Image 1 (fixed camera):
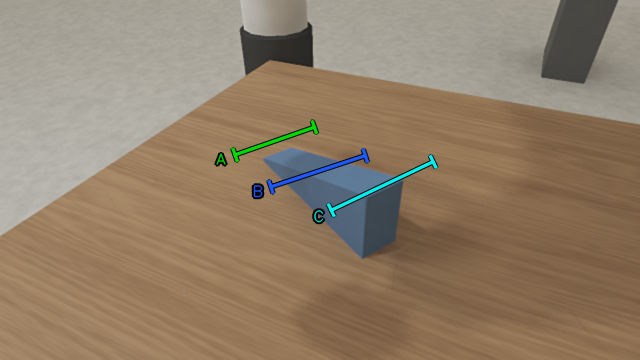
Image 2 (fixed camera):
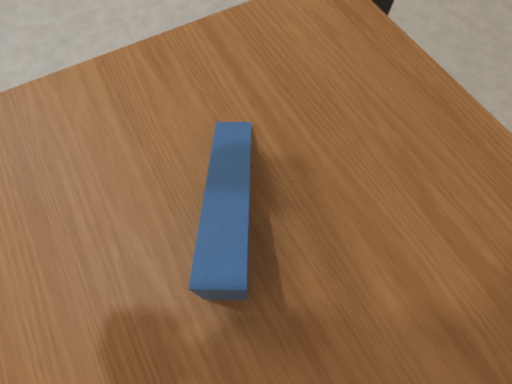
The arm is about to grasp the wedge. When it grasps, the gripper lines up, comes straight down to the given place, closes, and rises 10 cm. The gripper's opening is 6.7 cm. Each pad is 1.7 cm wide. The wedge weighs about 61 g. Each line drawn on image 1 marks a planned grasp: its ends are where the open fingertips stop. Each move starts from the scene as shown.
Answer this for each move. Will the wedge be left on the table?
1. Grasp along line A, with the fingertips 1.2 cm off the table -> Yes.
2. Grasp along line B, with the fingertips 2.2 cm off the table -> No.
